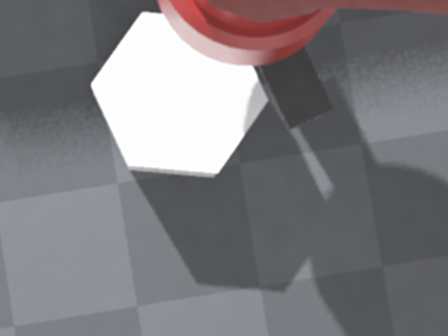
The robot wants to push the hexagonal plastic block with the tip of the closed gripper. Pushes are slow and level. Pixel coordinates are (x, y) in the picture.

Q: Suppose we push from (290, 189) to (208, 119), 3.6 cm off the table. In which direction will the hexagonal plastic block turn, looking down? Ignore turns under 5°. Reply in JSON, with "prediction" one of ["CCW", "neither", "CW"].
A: {"prediction": "neither"}
